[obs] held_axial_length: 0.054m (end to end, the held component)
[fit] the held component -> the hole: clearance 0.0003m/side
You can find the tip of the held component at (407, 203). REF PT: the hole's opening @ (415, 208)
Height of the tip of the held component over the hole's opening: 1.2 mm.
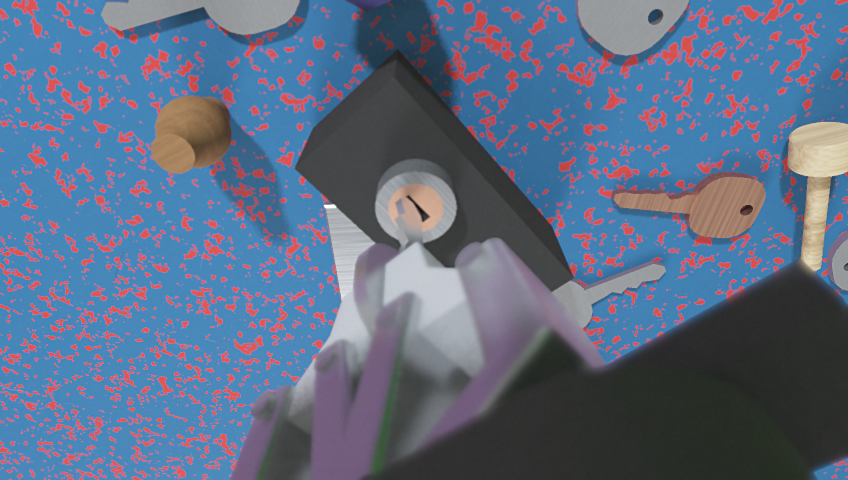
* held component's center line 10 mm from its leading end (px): (408, 224)
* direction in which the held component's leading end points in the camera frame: [-0.03, -0.56, 0.83]
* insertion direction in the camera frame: [0.00, -0.53, 0.85]
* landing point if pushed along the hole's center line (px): (407, 200)

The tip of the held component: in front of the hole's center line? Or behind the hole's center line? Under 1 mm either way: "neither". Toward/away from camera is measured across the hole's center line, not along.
in front

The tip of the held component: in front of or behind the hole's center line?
in front

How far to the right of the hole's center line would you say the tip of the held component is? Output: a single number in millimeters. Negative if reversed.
-2.1

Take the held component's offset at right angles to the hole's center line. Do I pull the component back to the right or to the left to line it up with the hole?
right

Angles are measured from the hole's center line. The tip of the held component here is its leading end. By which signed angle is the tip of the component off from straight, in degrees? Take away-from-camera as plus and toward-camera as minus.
-2°

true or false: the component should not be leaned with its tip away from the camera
false
